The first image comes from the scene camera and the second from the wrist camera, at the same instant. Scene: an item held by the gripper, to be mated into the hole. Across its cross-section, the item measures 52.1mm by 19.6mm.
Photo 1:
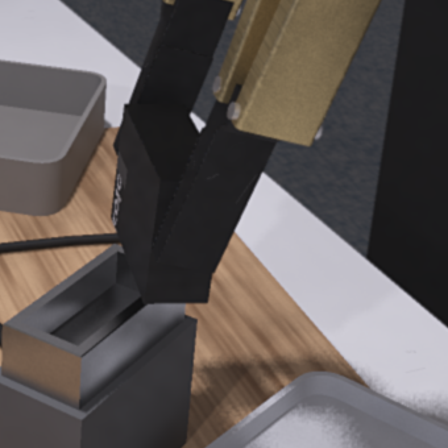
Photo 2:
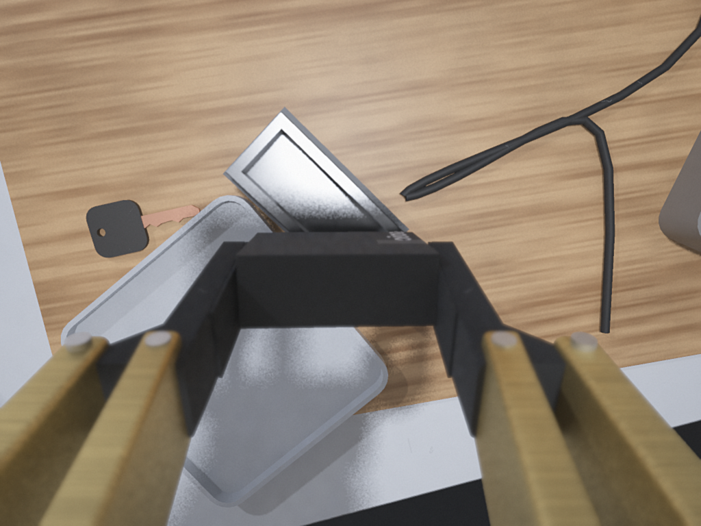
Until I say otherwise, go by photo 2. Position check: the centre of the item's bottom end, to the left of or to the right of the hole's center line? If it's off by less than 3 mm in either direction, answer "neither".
right

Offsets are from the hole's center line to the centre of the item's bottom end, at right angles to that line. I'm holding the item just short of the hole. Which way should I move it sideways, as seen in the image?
Left.

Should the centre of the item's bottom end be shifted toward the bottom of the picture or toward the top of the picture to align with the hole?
up

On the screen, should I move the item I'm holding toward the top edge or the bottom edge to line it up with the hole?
top

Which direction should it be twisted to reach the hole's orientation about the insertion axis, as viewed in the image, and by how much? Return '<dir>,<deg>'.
clockwise,44

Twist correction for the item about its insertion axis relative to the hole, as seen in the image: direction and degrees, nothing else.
clockwise 44°

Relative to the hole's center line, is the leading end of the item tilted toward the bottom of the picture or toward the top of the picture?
up
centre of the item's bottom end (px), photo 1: x=156, y=258
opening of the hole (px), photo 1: x=98, y=295
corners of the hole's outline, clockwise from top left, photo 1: x=20, y=321, x=117, y=251, x=171, y=271, x=77, y=346
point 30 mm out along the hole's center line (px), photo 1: x=103, y=210
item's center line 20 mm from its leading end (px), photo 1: x=164, y=202
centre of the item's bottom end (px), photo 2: x=335, y=260
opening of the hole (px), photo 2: x=317, y=203
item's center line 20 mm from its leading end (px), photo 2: x=337, y=273
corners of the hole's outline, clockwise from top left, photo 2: x=281, y=127, x=390, y=234, x=351, y=275, x=240, y=171
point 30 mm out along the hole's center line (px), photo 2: x=316, y=206
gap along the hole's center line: 8.5 mm
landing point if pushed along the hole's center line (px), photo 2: x=334, y=256
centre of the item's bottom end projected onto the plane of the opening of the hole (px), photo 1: x=155, y=282

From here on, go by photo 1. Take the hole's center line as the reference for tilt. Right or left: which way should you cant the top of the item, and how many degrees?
Left, 3 degrees

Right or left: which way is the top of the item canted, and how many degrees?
Right, 3 degrees
